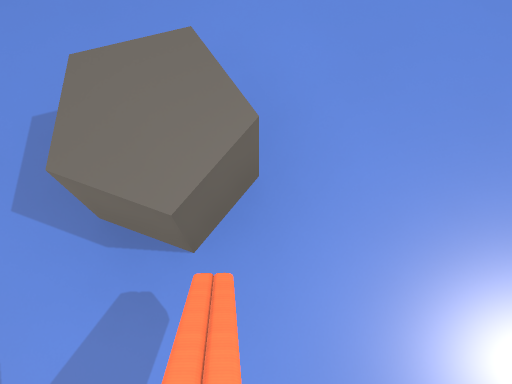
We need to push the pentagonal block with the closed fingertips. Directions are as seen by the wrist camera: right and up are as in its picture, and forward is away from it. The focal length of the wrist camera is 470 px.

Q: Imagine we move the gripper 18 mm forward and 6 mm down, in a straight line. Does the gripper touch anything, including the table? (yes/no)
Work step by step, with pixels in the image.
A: Path of the gripper's tip: (215, 288) to (221, 298)
Height above the table: 37 mm to 17 mm
Nothing is in the way.
Answer: no
